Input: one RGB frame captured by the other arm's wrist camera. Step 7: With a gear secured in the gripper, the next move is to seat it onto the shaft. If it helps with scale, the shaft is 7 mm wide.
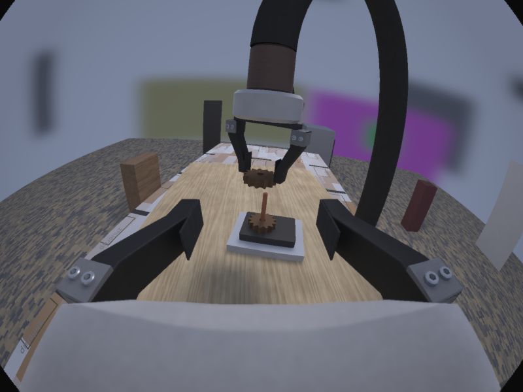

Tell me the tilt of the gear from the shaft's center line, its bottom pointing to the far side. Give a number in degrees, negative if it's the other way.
0
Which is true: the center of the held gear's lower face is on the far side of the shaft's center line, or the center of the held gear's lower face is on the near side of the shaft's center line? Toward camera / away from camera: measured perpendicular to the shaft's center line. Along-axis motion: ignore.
near side
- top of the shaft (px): [265, 192]
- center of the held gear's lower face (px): [259, 182]
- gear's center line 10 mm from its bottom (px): [260, 175]
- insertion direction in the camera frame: [-0.09, 0.89, 0.44]
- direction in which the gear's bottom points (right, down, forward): [-0.08, 0.90, 0.44]
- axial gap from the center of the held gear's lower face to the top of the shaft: 24.1 mm
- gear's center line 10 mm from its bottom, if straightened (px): [260, 175]
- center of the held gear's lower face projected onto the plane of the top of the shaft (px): [258, 197]
